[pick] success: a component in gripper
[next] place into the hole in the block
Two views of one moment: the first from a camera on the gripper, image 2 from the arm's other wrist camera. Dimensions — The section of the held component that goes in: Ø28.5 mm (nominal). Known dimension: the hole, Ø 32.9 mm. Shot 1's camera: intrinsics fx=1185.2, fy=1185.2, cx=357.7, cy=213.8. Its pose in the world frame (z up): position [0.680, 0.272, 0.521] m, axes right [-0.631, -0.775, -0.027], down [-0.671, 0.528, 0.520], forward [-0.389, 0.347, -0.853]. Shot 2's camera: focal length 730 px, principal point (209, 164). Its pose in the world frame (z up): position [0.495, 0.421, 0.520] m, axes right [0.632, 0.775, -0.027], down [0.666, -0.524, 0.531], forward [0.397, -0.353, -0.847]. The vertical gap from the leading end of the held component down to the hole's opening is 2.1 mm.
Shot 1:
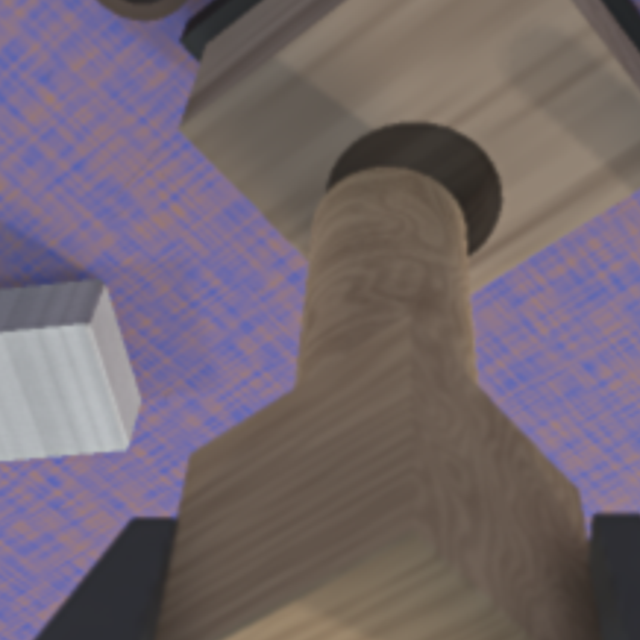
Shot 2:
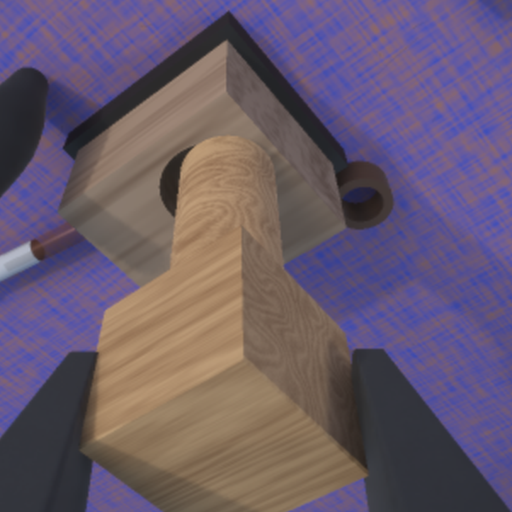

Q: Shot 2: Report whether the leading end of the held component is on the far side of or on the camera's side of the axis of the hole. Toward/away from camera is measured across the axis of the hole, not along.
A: camera's side
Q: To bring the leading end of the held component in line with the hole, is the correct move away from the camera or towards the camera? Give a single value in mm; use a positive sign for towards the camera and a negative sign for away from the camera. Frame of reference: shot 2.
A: -6
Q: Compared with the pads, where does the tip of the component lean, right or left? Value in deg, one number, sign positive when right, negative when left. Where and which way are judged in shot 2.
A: 0
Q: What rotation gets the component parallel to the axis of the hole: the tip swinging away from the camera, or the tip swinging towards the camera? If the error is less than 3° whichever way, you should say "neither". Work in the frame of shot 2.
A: neither
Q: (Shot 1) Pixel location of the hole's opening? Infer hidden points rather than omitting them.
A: (413, 200)
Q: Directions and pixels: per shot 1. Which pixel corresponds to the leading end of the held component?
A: (388, 233)
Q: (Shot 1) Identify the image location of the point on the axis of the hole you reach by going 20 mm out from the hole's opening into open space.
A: (415, 260)
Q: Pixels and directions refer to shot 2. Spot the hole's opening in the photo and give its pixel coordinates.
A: (212, 189)
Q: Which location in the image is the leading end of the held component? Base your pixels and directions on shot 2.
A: (227, 176)
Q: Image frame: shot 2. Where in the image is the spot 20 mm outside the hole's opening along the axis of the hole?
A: (210, 228)
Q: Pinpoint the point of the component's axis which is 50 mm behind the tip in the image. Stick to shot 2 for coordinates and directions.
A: (226, 286)
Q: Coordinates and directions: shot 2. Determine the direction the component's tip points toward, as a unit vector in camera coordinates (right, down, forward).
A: [0.03, -0.52, 0.85]
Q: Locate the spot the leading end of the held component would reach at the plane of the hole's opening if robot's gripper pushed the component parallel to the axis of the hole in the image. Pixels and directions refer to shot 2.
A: (227, 173)
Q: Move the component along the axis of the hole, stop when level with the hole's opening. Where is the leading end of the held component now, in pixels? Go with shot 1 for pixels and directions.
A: (388, 227)
